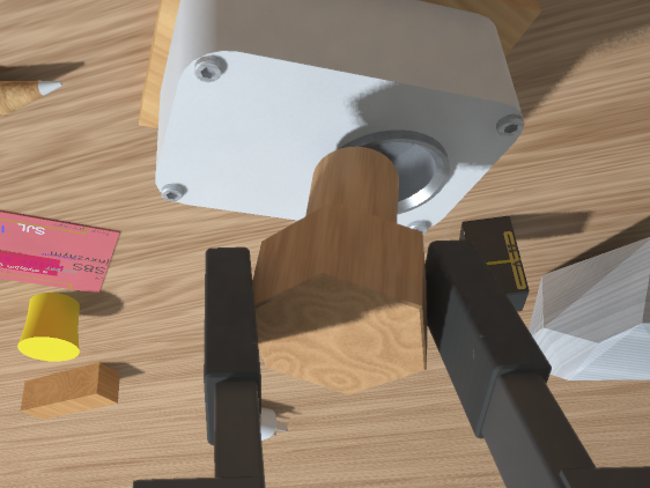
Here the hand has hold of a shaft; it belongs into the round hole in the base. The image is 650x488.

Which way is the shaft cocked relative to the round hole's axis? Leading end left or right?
Right
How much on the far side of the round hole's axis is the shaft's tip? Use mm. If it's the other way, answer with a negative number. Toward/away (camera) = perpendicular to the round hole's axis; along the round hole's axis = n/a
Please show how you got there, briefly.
Leading end at [355, 181], round hole at [384, 181]
Gap along the axis ≈ 6.5 mm
Pushed straight in, it lands at [352, 161]
Its miss has a component of 25.5 px towards the camera
Scale that way ≈ 2.41 px/mm
Offset = 25.5 / 2.41 = 10.6 mm
Final answer: -10.6
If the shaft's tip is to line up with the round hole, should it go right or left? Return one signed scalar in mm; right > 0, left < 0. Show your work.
Leading end at [355, 181], round hole at [384, 181]
Gap along the axis ≈ 6.5 mm
Pushed straight in, it lands at [352, 161]
Its miss has a component of 28.7 px left
Scale that way ≈ 3.99 px/mm
Offset = 28.7 / 3.99 = 7.2 mm
Final answer: 7.2
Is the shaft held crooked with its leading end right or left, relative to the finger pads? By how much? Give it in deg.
Right, 13°
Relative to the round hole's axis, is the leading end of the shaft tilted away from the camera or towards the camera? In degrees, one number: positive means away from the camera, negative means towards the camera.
15
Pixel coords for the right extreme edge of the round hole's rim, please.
[436, 172]
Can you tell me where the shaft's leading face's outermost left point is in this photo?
[313, 185]
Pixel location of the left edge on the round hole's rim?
[333, 190]
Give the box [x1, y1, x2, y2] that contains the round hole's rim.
[333, 148, 436, 211]
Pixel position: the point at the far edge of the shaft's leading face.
[358, 213]
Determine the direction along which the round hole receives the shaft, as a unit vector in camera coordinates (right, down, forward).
[0.00, -0.88, 0.48]
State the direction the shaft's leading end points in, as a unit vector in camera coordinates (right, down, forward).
[0.21, -0.74, 0.64]
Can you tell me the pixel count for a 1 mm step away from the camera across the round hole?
2.3
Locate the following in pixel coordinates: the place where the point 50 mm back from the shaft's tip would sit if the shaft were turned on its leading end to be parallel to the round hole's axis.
[379, 369]
